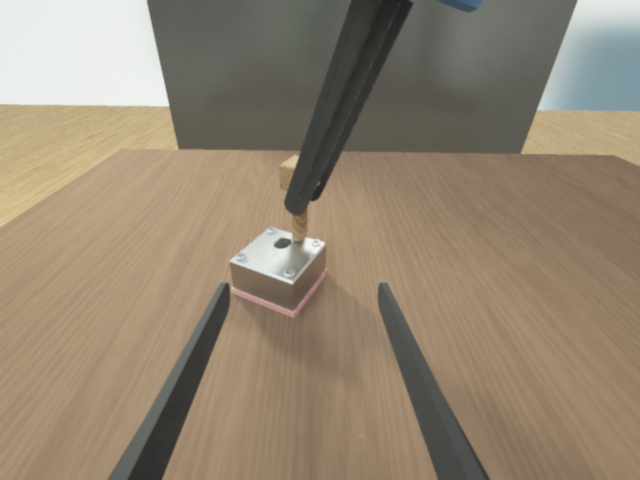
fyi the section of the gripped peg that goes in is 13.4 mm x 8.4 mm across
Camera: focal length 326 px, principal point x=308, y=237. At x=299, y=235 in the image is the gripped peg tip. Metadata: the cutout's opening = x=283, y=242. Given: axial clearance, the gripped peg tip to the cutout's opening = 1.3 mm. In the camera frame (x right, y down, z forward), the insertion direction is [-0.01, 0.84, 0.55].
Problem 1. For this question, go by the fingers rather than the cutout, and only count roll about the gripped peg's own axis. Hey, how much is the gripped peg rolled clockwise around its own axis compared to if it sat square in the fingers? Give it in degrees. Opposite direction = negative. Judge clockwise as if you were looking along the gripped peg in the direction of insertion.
0

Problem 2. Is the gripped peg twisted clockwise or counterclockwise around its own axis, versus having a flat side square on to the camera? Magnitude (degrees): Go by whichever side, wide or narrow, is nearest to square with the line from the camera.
clockwise, 28 degrees

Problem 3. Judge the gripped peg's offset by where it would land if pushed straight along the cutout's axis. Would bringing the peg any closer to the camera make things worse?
No

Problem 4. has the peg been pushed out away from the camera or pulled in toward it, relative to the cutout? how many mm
pushed out away from the camera, 6.4 mm

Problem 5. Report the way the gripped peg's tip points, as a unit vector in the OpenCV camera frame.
[-0.03, 0.81, 0.59]

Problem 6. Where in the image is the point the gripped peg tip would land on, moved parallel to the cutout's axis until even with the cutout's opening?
x=299, y=237

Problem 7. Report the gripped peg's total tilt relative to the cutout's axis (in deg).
3 degrees
